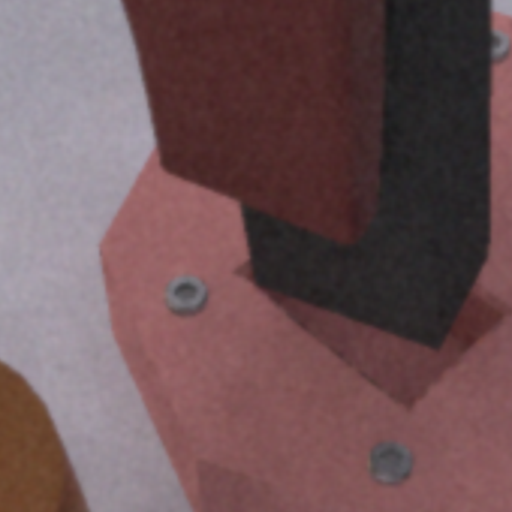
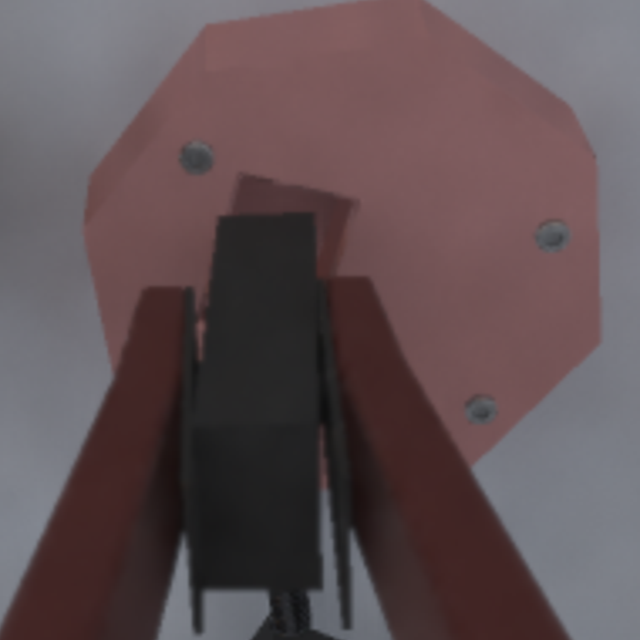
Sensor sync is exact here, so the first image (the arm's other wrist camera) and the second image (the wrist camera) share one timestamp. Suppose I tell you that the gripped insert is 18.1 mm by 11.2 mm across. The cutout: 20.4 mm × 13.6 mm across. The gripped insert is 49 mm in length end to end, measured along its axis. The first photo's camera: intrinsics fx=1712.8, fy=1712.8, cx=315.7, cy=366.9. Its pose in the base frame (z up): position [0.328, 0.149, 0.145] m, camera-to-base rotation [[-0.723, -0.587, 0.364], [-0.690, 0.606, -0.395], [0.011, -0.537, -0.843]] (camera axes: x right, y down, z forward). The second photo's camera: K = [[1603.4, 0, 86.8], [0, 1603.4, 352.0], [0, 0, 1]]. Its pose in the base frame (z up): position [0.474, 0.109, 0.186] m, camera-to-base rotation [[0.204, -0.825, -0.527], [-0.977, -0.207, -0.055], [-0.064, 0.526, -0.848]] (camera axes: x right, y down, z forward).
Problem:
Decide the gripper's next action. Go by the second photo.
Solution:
Swing the gripped insert's tail end 3 degrees right and 4 degrees farther from the camera, pivoting on its leading end. Twist it 17 degrees clockwise, as seen from its tail end. Move the gripped insert 1 mm right. Then push it straight in.
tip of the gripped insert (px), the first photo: (372, 269)
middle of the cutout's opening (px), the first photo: (373, 291)
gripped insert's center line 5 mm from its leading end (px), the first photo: (369, 236)
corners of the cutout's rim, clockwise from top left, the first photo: (243, 271), (343, 189), (505, 311), (406, 402)
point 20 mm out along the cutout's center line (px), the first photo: (383, 152)
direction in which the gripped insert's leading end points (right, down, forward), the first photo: [0.08, 0.53, 0.85]
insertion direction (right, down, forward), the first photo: [-0.01, 0.54, 0.84]
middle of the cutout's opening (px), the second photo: (275, 265)
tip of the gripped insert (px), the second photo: (269, 284)
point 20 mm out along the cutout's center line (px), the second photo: (281, 352)
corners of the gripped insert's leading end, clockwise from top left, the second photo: (217, 215), (315, 211), (319, 351), (225, 353)
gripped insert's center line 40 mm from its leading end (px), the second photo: (261, 460)
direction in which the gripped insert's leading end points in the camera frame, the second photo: [0.12, -0.46, 0.88]
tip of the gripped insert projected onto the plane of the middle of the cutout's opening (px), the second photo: (268, 266)
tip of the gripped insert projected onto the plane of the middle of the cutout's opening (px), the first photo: (370, 298)
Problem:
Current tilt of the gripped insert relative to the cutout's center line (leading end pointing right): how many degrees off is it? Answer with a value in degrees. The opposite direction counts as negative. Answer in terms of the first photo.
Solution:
5
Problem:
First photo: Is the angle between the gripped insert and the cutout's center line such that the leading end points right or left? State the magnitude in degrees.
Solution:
right, 5 degrees
